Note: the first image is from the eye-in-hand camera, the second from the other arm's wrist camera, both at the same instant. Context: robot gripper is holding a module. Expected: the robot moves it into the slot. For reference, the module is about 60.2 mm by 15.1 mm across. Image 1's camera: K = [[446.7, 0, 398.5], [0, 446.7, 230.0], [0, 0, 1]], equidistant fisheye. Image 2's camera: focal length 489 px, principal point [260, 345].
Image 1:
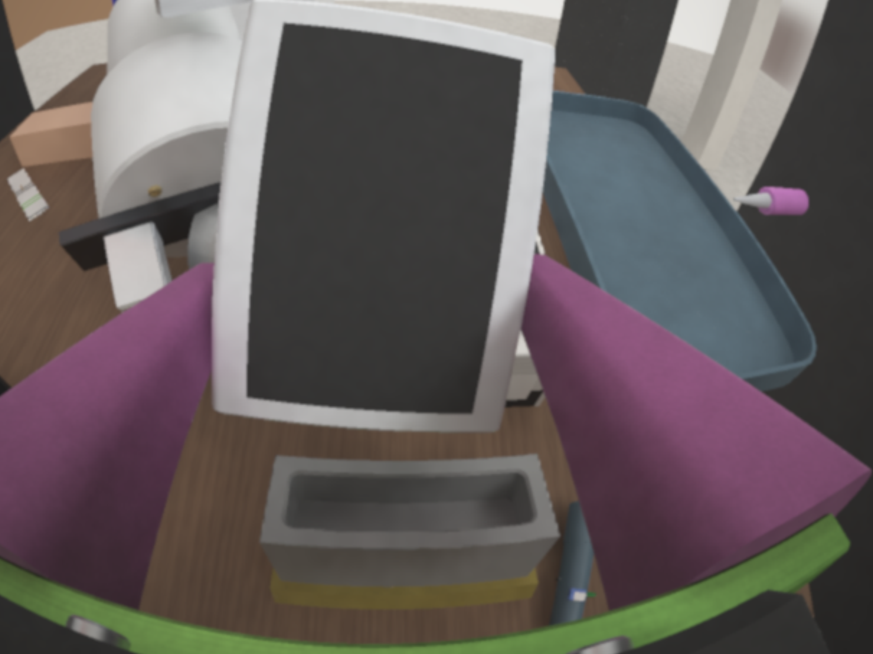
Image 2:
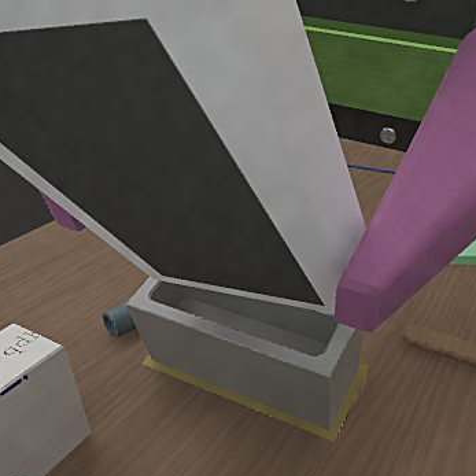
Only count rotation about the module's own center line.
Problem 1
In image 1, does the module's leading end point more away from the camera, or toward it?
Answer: Away
